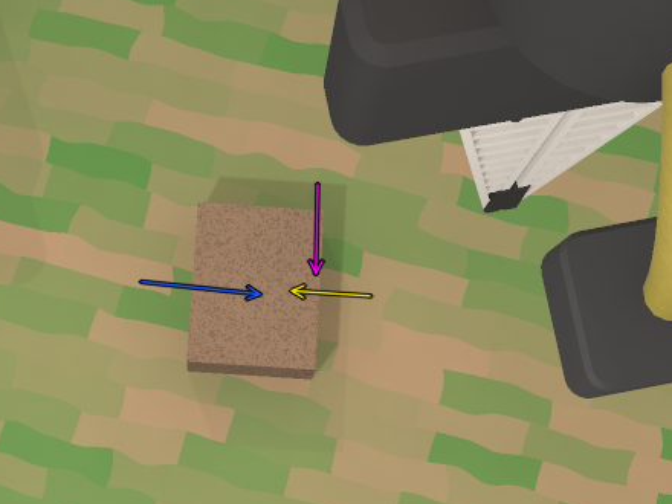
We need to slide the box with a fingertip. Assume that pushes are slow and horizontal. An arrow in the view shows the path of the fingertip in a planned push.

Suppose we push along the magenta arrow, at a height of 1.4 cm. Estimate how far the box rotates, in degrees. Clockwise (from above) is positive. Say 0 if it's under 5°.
27
